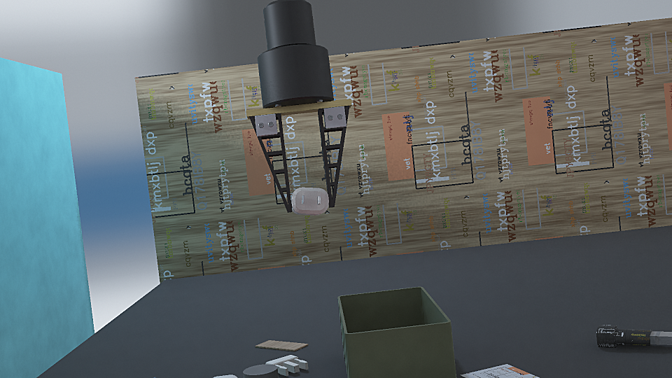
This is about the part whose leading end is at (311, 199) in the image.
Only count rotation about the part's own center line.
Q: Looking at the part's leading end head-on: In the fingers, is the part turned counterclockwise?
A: No
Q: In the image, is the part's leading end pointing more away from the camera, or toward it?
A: Toward
